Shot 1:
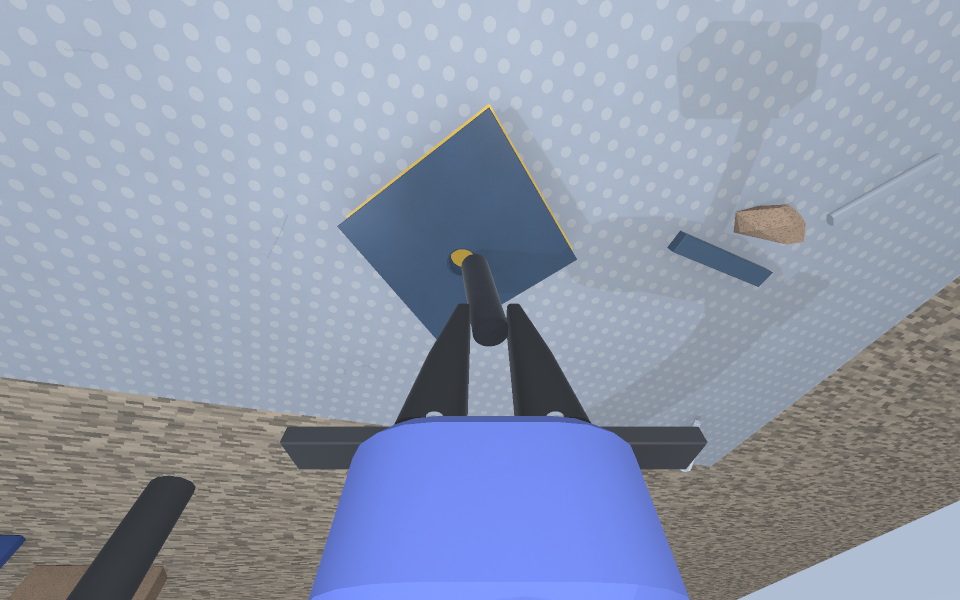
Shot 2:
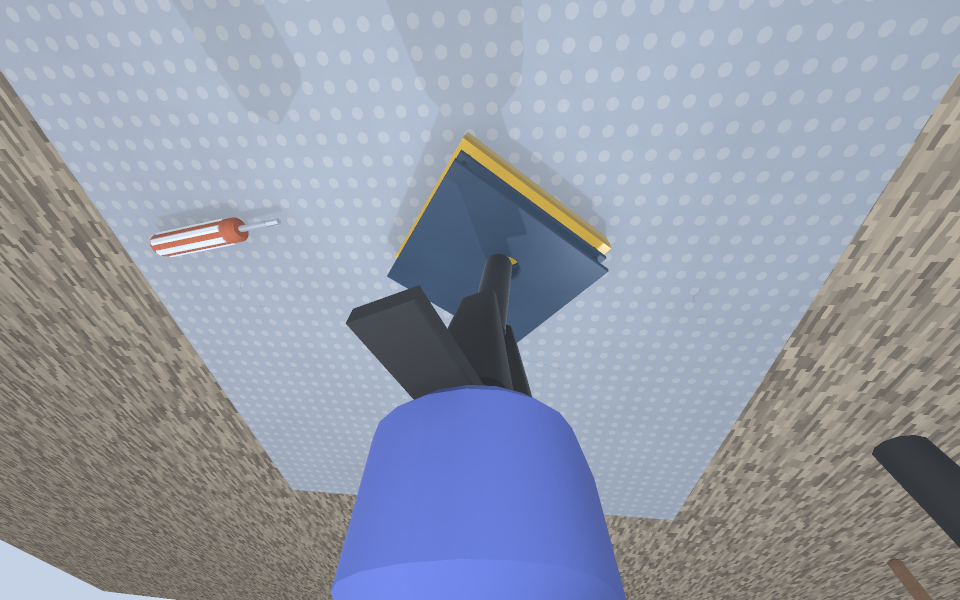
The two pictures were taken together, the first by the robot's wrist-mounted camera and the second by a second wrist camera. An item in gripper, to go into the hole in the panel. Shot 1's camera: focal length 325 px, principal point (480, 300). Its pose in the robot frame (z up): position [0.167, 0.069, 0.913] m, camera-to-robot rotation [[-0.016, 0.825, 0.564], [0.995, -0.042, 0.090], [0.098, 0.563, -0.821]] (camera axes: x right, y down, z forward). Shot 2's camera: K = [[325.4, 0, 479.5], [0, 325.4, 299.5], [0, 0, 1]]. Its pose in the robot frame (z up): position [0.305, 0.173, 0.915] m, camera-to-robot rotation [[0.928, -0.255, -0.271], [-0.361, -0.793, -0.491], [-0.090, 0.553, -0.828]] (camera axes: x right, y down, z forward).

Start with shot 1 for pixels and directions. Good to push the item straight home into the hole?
No. Swing the item's tail end 8° left and 6° toward the camera, pivoting on its tip. Shift the item 8.0 mm left and 1.5 mm away from the camera. Then slide it straight in.

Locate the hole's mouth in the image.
(462, 263)

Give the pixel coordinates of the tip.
(474, 266)

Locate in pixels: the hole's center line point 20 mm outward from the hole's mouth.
(460, 274)

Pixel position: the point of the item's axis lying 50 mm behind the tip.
(485, 311)

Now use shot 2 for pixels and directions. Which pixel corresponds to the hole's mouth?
(505, 268)

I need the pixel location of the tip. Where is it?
(498, 266)

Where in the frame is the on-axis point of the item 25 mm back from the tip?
(494, 286)

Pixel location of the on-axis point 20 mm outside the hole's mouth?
(501, 288)

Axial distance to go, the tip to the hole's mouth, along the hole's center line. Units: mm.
7.7 mm

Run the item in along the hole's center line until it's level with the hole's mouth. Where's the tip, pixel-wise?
(500, 259)

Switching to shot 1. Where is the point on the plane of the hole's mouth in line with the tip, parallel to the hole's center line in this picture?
(474, 262)

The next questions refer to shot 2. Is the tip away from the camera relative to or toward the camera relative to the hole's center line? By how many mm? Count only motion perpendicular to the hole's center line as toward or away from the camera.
Toward, 6.6 mm

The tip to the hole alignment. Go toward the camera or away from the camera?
Away
